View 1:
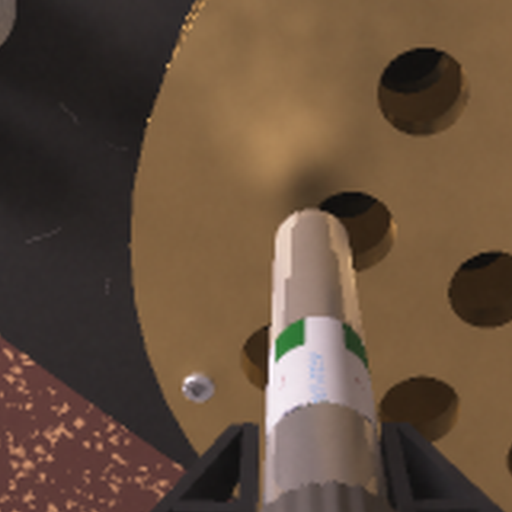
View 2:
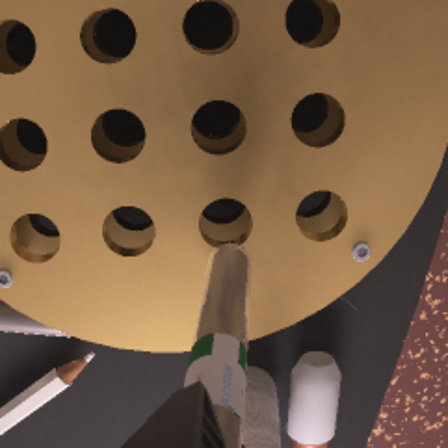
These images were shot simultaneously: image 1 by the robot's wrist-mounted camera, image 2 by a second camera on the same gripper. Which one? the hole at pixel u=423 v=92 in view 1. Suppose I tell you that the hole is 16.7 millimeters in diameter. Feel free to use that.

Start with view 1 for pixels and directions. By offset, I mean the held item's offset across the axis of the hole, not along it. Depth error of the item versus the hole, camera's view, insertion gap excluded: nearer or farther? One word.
farther
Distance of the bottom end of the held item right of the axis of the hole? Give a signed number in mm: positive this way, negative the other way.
-24.6
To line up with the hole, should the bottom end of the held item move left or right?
right
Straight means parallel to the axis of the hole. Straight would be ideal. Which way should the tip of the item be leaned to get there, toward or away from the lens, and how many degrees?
Toward the lens, 7°
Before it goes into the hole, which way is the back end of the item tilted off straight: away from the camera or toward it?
The back end is tilted 7° toward the camera.
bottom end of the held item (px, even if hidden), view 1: (311, 242)
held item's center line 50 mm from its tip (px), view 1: (317, 353)
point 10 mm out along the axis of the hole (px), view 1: (430, 109)
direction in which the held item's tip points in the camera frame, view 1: [0.01, -0.14, 0.99]
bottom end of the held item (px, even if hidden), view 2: (230, 261)
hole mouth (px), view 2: (128, 231)
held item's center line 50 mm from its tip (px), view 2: (219, 350)
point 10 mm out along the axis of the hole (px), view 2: (125, 242)
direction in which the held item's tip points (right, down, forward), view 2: [0.10, -0.32, 0.94]
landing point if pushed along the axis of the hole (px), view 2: (228, 248)
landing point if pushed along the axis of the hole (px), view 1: (310, 217)
